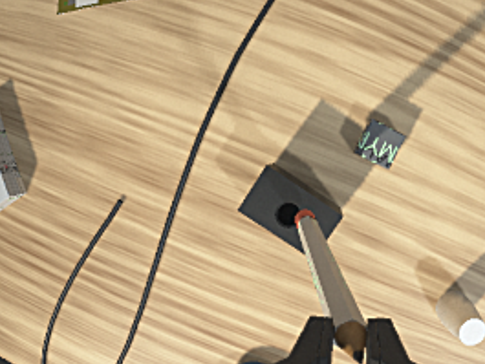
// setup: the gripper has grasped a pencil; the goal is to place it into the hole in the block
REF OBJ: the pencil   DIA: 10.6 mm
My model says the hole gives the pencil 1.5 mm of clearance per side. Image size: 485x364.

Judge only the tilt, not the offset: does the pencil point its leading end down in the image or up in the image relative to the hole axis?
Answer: up
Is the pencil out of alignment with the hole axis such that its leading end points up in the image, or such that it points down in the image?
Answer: up
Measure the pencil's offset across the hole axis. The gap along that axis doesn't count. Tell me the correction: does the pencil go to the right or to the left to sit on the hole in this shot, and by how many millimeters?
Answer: To the left, 9.8 millimeters
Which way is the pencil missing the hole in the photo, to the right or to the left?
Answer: It's missing it to the right.
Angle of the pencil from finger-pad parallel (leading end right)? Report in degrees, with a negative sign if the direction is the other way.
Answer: -12
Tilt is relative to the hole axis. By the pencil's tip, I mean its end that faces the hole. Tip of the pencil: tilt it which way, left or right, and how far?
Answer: 7° to the right
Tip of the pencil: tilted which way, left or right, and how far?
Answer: 7° to the left
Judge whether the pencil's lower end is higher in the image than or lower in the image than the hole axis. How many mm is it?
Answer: 0.4 mm lower
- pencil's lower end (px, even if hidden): (304, 218)
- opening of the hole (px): (288, 214)
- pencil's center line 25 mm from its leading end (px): (309, 230)
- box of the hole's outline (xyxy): [277, 202, 300, 226]
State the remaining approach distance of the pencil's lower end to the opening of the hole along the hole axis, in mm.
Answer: Unclear from nearly end-on: about 11 to 38 mm. A look from the side would help.
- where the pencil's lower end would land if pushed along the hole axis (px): (305, 215)
